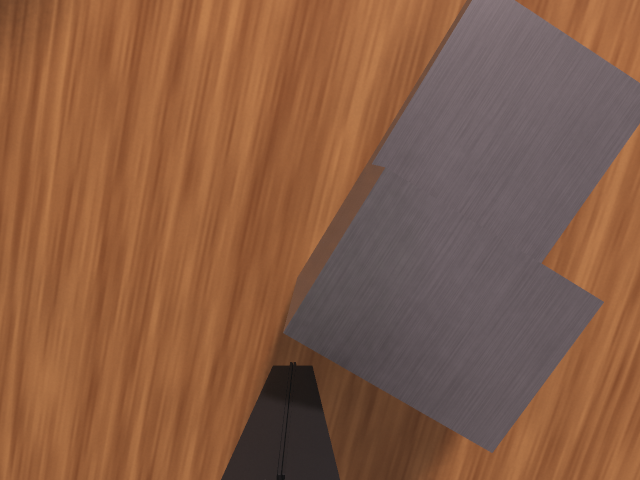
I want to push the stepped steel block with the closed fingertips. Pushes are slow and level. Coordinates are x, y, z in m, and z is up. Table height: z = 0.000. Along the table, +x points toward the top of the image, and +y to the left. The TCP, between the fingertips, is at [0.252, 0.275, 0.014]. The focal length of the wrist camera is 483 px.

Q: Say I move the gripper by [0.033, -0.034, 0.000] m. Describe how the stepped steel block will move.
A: It slides along with almost no turn.

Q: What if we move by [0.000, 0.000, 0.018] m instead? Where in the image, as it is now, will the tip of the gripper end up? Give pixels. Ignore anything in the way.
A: [288, 420]

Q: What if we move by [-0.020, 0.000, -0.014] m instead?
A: [297, 422]
